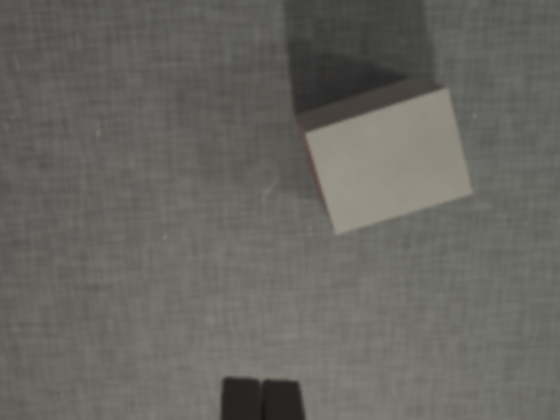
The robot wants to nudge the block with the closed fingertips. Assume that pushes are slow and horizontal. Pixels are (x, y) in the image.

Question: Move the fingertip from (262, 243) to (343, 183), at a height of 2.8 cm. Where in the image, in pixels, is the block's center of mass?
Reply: (376, 151)

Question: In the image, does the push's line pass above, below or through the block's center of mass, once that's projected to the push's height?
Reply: Through it

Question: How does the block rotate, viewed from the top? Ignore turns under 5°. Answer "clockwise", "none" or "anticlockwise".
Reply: none
